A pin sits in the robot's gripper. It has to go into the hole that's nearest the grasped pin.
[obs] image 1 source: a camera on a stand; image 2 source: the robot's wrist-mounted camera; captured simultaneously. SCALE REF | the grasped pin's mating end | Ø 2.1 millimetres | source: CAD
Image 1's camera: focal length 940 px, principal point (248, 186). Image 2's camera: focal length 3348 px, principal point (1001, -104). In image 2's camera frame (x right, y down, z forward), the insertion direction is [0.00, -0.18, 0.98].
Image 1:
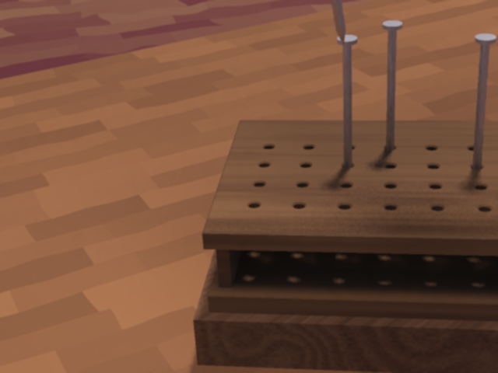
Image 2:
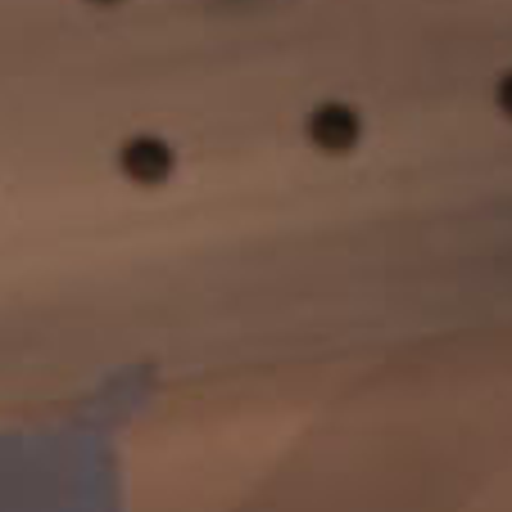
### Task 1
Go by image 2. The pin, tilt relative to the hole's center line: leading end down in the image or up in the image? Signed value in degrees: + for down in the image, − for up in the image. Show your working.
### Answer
Leading end at (155, 363)
10 mm back along its center line: (54, 452)
If it were straight, that would be at (90, 446)
The difference has a component of 7.6 px down in the image
At about 24.51 px/mm, that's 7.6 / 24.51 = 0.3 mm
Its rear end leans asin(0.3 / 10) = 2° that way, so its leading end points up in the image
=> -2
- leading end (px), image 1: (343, 44)
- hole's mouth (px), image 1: (344, 205)
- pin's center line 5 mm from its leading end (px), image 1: (339, 20)
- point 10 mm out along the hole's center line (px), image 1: (344, 165)
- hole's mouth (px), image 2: (333, 130)
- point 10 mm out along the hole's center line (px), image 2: (293, 180)
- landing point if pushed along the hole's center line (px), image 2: (333, 134)
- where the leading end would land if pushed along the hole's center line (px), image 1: (344, 206)
